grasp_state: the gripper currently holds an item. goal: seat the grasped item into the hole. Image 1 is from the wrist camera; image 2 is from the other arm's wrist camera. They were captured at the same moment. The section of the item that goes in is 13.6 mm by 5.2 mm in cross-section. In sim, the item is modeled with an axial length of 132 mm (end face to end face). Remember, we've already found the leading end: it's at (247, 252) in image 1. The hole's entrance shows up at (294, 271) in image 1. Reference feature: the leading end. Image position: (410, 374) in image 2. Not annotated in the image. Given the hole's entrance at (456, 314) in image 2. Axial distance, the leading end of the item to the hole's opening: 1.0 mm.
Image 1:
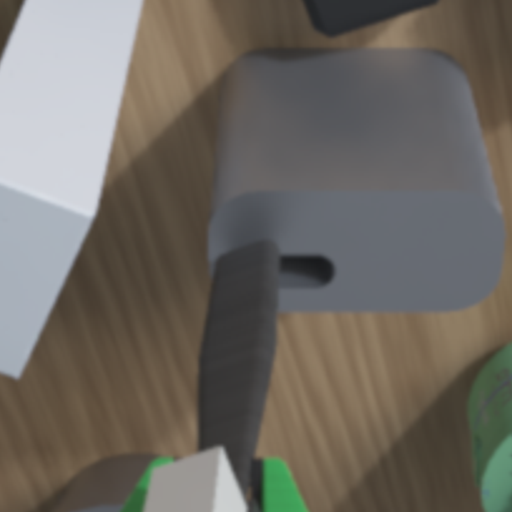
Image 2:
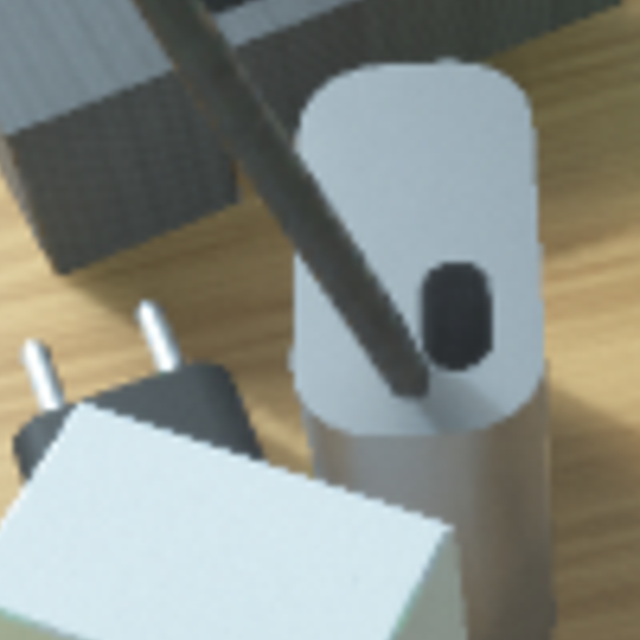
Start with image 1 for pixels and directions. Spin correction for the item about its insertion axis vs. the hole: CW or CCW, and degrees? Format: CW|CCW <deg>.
CW 20.0
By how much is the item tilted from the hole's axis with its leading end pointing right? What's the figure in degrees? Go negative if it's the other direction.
0.7
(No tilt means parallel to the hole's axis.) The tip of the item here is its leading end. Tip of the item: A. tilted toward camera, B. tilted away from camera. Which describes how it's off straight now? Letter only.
B
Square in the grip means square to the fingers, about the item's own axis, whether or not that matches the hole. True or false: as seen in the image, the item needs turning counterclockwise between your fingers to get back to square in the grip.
False
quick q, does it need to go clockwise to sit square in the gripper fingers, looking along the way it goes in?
yes
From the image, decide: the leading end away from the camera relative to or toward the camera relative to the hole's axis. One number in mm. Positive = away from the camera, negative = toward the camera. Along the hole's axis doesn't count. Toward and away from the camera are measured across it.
-5.5
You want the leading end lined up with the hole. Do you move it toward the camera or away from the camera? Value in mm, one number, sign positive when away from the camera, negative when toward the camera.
5.5
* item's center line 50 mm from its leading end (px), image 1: (237, 347)
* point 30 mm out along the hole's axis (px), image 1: (295, 366)
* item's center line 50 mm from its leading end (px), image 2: (226, 93)
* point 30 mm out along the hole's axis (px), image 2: (439, 143)
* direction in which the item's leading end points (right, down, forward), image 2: [0.32, 0.49, 0.81]
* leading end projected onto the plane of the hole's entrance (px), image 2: (411, 379)
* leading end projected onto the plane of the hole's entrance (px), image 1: (248, 249)
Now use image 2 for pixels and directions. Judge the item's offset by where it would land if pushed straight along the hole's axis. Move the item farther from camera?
Yes
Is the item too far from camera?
No
